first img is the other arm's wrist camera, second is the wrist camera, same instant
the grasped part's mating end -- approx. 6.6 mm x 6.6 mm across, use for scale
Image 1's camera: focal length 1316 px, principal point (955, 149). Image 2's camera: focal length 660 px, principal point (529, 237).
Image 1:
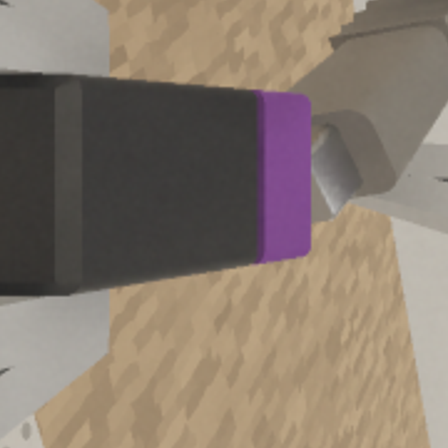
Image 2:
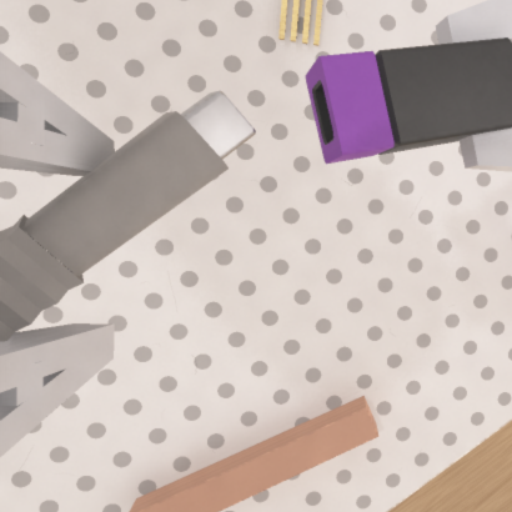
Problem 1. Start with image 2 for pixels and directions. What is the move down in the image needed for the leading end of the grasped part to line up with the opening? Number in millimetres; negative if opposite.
1.7
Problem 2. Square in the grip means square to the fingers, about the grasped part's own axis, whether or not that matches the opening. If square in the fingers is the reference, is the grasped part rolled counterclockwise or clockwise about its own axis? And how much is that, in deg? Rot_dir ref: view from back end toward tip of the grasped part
clockwise, 10 degrees
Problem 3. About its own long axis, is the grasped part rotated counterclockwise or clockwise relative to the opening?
clockwise
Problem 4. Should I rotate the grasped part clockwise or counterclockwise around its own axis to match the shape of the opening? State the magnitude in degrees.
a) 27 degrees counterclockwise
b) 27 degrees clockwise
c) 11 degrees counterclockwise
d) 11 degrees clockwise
c
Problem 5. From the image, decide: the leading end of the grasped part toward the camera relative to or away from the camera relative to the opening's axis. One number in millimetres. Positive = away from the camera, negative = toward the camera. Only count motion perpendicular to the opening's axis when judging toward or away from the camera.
1.3
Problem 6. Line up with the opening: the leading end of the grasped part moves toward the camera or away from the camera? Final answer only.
toward
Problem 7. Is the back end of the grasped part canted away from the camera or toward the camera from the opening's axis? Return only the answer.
toward
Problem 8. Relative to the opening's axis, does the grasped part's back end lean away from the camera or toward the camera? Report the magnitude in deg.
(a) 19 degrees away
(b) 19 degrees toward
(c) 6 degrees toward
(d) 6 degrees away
c
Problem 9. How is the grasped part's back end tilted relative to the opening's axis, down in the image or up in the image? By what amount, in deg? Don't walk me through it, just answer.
down, 29 degrees
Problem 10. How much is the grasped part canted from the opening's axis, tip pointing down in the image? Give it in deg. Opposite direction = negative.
-29
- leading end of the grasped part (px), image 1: (285, 194)
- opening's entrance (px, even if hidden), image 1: (228, 175)
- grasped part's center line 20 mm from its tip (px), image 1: (380, 88)
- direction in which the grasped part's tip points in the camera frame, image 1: [-0.02, 0.49, -0.87]
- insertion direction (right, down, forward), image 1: [0.00, 0.00, -1.00]
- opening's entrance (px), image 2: (322, 113)
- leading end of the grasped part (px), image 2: (234, 112)
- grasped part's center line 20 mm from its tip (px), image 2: (95, 215)
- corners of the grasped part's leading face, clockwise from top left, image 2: (210, 91), (220, 89), (258, 133), (246, 132)
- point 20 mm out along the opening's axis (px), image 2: (154, 136)
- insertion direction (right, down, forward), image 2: [0.87, -0.22, 0.44]
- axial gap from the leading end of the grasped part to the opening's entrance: 10.5 mm
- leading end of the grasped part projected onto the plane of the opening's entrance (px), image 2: (318, 101)
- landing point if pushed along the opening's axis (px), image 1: (215, 199)
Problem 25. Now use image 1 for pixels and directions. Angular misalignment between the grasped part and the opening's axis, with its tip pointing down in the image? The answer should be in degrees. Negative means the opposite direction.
29
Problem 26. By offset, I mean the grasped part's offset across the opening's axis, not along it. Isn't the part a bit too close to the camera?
No
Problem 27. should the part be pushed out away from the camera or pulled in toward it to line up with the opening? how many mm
pulled in toward the camera, 1.1 mm
